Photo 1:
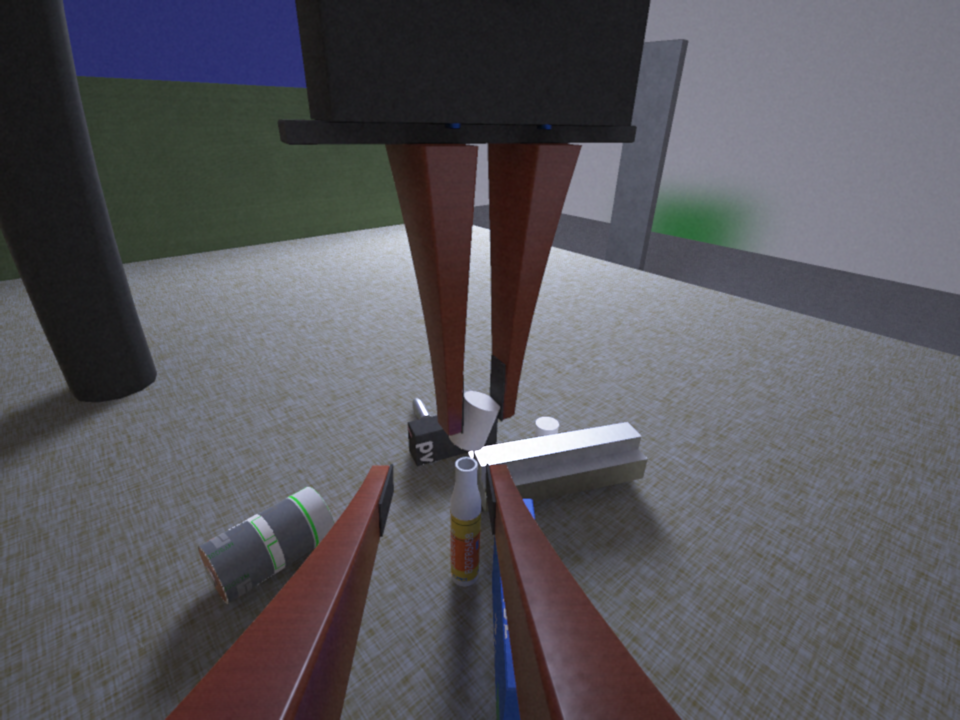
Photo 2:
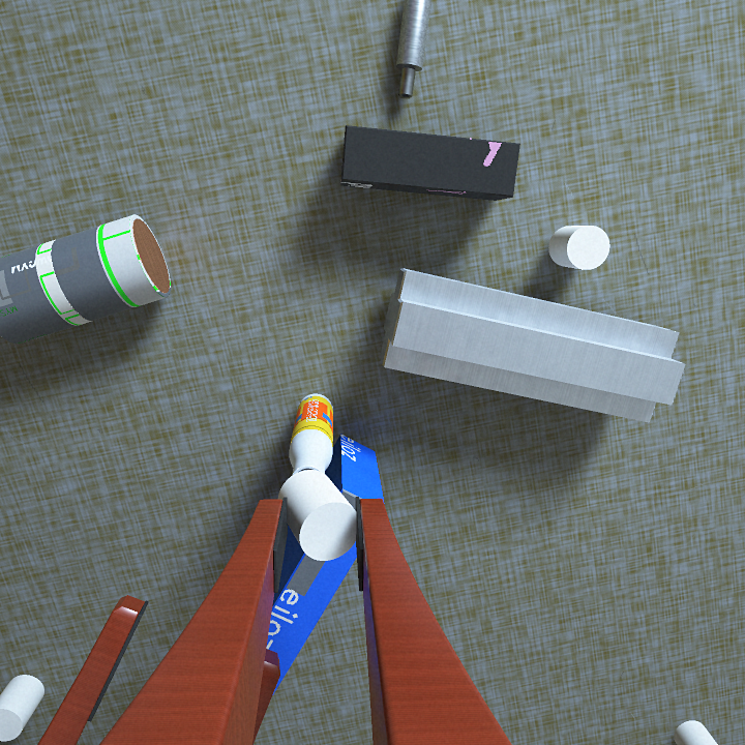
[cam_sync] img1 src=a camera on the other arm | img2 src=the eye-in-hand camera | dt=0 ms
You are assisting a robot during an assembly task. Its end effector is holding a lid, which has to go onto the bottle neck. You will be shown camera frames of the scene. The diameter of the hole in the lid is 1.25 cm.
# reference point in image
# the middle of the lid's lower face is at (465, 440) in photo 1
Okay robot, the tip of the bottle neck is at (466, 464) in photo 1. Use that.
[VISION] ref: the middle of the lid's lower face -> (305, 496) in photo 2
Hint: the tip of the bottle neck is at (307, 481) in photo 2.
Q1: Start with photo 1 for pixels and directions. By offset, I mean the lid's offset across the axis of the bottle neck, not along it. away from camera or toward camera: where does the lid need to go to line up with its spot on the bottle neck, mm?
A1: toward camera, 1 mm
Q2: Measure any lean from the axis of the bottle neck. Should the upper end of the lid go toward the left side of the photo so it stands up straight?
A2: Yes
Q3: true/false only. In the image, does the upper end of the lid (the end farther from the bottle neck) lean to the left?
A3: false
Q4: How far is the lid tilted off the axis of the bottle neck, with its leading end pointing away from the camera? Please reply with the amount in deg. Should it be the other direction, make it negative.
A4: -7
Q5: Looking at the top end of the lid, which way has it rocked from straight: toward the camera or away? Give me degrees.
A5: Away from the camera, 7°
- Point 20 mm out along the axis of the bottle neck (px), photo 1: (466, 430)
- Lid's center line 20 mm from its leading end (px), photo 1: (480, 404)
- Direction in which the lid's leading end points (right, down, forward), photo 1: [-0.35, 0.88, 0.34]
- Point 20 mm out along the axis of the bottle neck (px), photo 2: (304, 508)
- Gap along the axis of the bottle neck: 13 mm
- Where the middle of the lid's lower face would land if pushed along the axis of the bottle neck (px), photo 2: (307, 478)
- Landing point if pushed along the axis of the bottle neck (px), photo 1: (465, 463)
